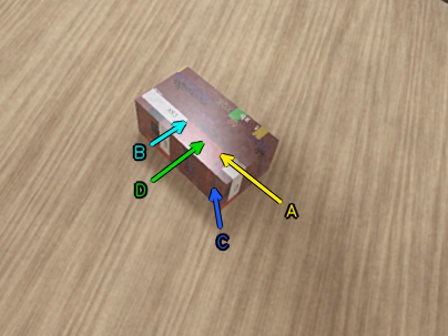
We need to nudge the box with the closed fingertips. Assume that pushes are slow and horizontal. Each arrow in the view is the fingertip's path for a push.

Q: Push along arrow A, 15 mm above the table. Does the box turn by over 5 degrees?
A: No
